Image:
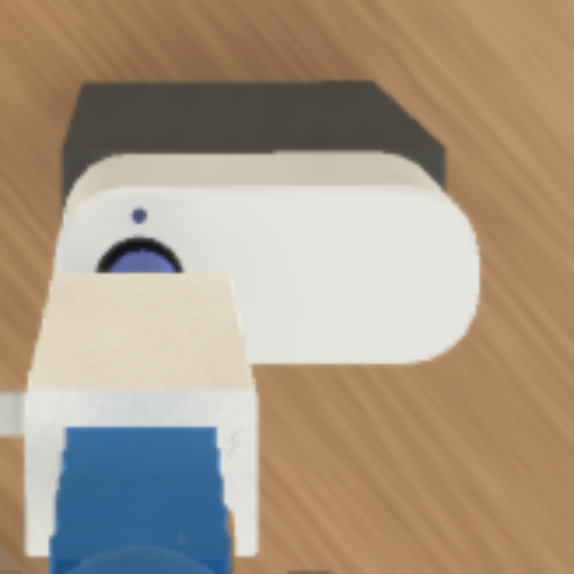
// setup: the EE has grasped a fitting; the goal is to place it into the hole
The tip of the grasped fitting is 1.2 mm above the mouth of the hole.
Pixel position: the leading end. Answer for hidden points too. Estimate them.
[142, 286]
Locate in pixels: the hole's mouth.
[139, 282]
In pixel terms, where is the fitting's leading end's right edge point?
[176, 287]
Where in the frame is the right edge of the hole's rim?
[180, 283]
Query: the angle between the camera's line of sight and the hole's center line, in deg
18
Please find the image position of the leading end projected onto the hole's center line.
[139, 285]
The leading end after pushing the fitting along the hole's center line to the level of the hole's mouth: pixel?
[142, 283]
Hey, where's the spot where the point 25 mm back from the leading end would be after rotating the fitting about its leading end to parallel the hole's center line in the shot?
[141, 357]
